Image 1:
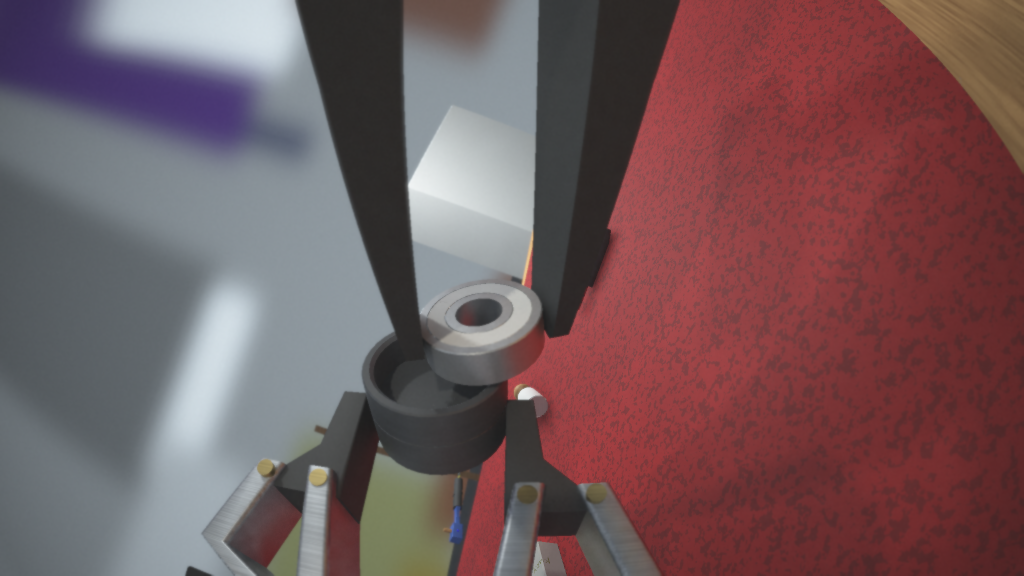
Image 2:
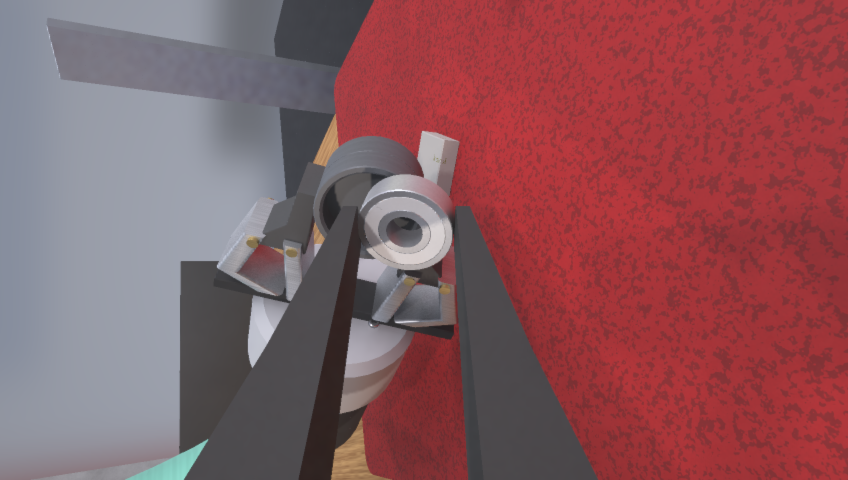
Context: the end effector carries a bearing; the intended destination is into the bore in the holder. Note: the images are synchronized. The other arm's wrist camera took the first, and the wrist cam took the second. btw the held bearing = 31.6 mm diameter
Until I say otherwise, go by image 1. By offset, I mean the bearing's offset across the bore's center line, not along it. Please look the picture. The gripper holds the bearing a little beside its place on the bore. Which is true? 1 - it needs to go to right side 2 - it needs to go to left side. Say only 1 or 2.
2
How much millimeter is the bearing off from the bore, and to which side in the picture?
14 mm to the right
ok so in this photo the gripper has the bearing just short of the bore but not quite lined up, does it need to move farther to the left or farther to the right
farther to the left
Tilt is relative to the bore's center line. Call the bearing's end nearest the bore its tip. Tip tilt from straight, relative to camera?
2° away from the camera.
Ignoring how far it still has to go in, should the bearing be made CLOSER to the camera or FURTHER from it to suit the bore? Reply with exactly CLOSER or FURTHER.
CLOSER
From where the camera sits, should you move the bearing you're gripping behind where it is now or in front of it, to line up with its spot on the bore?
In front
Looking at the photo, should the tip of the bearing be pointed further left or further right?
It should be pointed further left.
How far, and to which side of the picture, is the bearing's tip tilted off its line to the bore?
8° to the right
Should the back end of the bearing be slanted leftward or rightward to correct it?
It should be slanted rightward.
